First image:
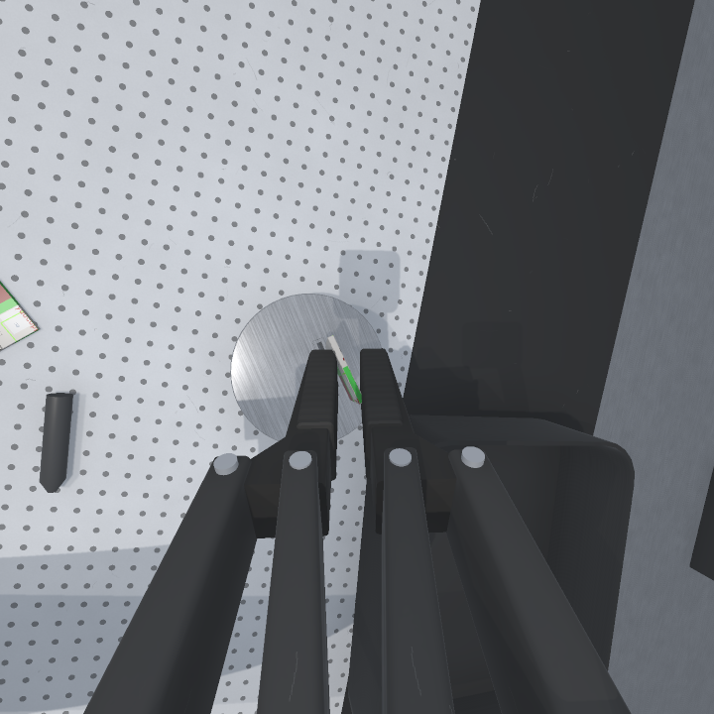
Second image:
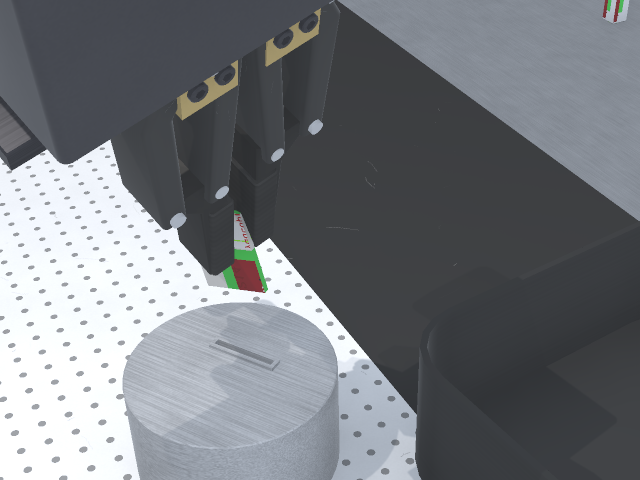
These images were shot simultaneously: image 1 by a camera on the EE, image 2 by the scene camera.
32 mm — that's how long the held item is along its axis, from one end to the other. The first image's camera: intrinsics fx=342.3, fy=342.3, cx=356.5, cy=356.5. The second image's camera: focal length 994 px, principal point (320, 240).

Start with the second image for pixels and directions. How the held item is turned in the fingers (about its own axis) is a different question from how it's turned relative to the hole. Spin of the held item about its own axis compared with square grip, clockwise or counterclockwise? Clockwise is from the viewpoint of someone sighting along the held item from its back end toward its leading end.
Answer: Counterclockwise

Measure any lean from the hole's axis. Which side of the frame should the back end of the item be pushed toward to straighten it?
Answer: Right

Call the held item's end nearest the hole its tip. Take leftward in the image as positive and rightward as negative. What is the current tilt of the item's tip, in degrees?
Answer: -11°

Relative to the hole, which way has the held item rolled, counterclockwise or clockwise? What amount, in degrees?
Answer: 3° counterclockwise

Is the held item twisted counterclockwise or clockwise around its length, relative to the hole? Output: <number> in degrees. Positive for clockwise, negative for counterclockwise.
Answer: -3

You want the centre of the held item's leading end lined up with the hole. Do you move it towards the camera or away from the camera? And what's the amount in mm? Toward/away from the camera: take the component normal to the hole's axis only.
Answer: 0.1 mm away

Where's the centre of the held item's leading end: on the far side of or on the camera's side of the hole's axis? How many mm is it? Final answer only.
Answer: 0.1 mm to the camera's side

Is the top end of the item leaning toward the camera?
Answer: No

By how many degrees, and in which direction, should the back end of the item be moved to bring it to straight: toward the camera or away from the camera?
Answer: 4°, toward the camera
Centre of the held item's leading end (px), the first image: (339, 372)
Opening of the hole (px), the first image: (328, 365)
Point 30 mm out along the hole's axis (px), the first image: (340, 372)
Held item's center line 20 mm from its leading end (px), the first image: (343, 370)
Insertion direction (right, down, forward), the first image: [-0.25, -0.08, 0.96]
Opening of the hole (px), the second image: (244, 351)
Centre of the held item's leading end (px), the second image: (237, 287)
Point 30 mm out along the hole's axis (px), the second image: (238, 286)
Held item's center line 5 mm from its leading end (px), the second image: (233, 276)
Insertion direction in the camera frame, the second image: [0.03, 0.82, 0.57]
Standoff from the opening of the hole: 29.3 mm
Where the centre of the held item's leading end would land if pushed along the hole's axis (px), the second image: (243, 352)
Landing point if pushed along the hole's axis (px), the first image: (327, 365)
